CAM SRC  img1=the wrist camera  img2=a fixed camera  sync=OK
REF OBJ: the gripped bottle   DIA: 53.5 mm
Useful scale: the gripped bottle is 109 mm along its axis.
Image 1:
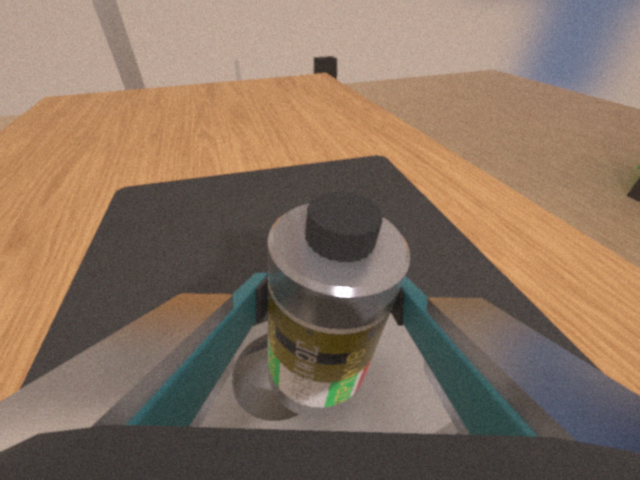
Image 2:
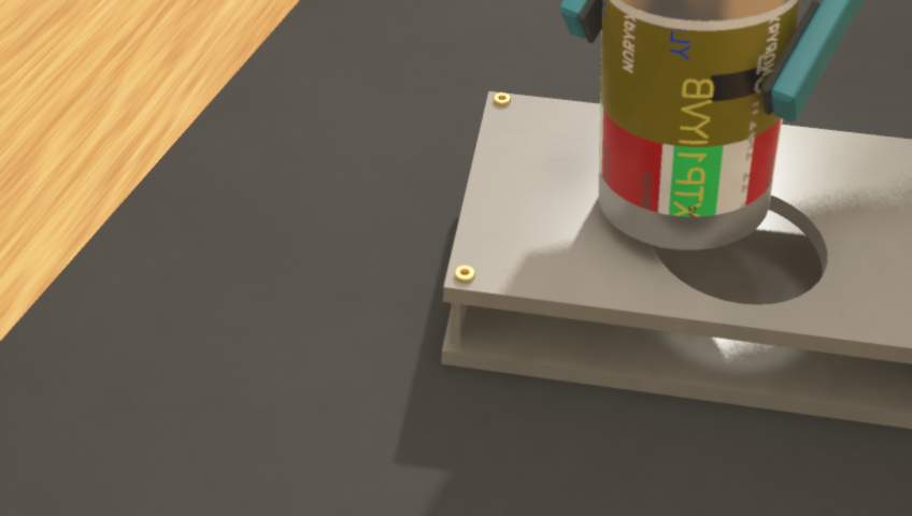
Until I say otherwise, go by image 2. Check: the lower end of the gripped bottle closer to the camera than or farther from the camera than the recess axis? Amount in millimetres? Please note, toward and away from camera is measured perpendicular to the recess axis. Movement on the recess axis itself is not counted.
Farther, 7.4 mm

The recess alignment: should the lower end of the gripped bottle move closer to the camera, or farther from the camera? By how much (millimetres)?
Closer, 7.4 mm

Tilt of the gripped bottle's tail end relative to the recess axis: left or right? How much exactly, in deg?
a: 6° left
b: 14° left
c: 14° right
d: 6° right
a

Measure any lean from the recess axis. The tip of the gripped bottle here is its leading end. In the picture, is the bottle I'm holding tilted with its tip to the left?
No

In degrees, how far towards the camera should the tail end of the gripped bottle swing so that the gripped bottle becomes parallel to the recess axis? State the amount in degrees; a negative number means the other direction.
+2

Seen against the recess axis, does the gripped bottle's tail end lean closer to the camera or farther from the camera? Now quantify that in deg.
Farther, 2°

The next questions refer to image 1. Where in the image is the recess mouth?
[279, 370]

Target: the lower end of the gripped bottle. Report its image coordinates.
[315, 369]

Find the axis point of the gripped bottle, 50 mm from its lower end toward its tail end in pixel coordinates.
[325, 315]

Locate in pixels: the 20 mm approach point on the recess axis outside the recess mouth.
[276, 351]

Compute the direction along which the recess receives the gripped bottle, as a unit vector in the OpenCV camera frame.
[0.01, 0.78, 0.63]

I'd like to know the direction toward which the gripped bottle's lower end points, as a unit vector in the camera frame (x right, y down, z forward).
[-0.11, 0.77, 0.63]

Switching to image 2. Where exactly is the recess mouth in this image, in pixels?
[738, 241]

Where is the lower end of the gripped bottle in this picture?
[682, 201]

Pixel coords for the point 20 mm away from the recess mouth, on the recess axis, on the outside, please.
[752, 193]

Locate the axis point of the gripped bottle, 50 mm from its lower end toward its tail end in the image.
[694, 63]

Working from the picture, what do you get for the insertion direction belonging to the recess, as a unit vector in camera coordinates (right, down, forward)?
[-0.02, 0.71, 0.70]

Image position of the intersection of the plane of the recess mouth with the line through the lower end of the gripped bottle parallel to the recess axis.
[679, 212]

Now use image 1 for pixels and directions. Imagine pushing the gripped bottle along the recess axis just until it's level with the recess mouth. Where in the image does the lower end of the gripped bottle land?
[315, 373]

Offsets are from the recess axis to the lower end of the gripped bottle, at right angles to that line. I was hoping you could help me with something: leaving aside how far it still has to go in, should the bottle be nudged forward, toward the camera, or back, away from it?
back

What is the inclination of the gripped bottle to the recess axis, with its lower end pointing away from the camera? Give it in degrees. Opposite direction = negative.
+2

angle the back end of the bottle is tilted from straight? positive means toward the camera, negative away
+2°
